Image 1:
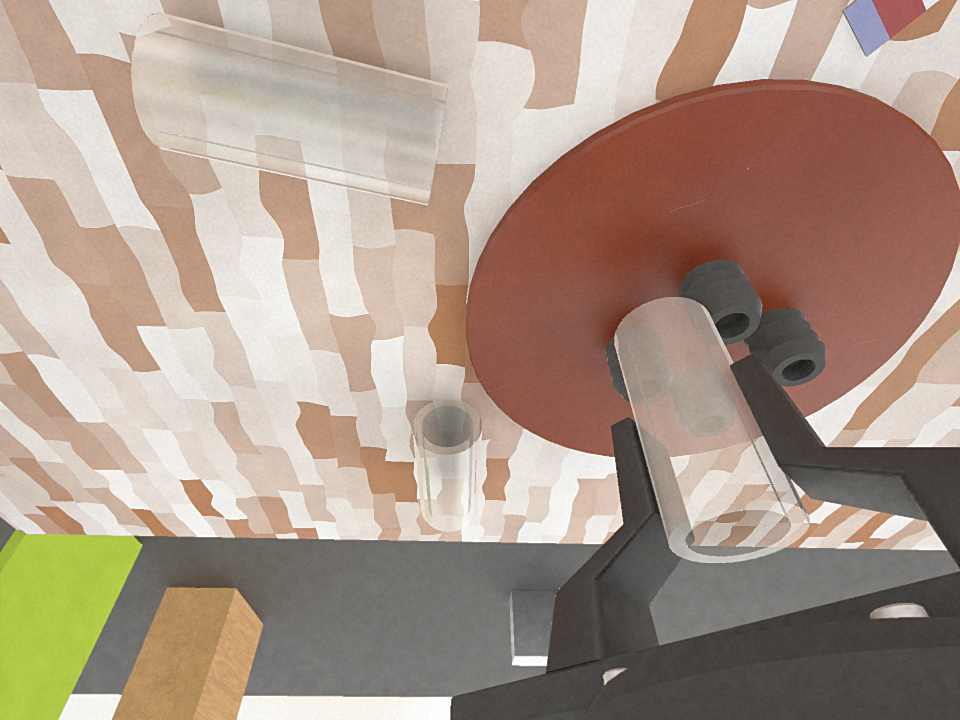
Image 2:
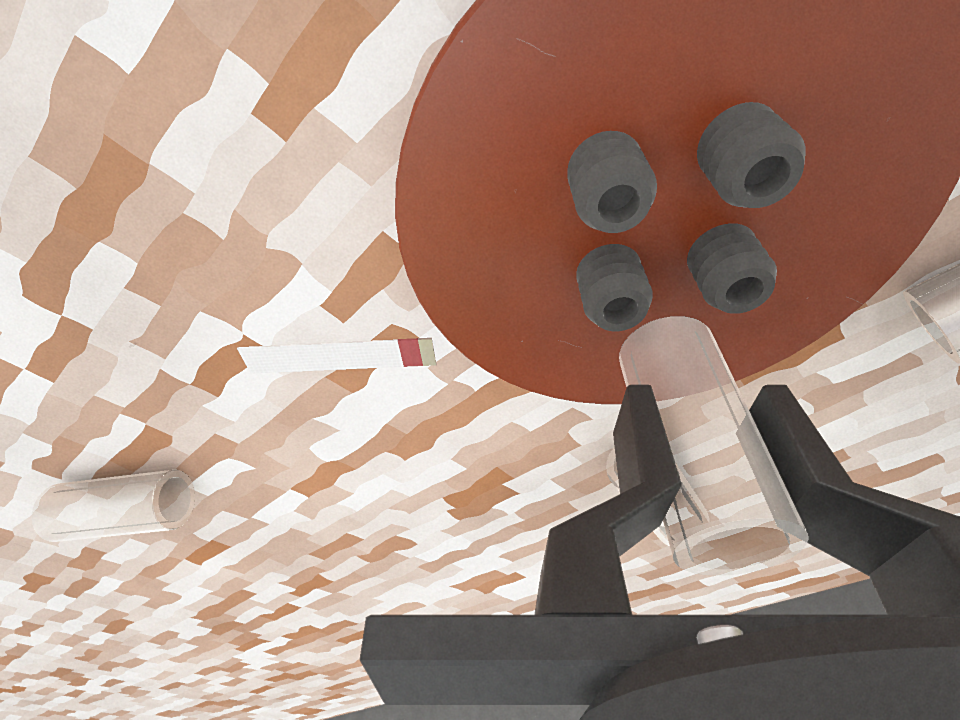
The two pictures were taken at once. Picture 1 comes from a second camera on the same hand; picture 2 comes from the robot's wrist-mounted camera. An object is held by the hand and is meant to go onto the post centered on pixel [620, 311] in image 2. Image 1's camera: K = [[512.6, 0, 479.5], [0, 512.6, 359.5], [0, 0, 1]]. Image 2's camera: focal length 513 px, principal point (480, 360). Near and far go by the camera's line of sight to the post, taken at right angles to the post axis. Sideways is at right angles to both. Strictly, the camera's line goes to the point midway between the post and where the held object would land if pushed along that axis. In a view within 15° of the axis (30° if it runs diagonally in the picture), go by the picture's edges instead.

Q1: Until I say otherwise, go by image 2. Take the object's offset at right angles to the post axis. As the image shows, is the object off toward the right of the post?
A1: Yes
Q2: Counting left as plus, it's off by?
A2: -7 mm
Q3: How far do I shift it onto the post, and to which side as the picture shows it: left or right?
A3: 7 mm to the left
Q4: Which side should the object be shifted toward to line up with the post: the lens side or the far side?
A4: the lens side
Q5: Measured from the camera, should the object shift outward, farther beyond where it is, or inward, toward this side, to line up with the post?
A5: Inward
